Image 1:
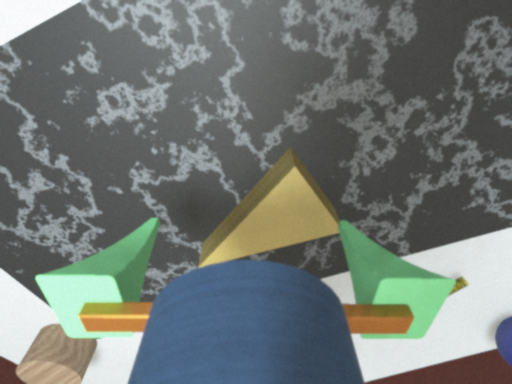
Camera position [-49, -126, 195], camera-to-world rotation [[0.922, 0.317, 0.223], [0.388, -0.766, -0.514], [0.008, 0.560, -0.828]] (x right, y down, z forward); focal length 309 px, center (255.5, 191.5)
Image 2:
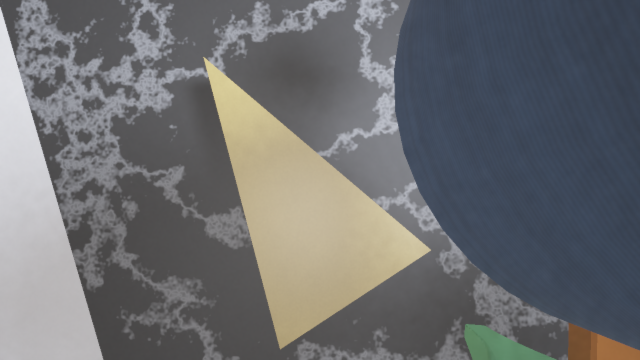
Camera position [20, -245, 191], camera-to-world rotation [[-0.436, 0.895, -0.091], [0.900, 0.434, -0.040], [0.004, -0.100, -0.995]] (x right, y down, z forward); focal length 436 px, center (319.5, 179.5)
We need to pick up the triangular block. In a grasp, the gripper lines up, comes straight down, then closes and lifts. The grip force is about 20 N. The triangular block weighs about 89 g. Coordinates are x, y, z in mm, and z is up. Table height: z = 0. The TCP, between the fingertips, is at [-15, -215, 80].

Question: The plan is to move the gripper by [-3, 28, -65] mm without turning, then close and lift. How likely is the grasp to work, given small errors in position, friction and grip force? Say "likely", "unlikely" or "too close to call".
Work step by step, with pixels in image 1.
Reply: Open fingertips: [191, 118] and [333, 121]
Their height above the table: 15 mm
Way in: clear.
Between the pads: nothing. They close 22 mm to the side of it.
Answer: unlikely
